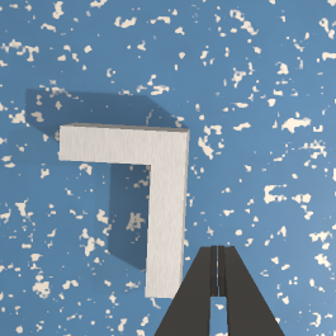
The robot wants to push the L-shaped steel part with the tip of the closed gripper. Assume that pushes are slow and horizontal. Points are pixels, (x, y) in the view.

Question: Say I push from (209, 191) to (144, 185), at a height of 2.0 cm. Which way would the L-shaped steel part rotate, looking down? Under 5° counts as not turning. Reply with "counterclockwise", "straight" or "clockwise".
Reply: straight
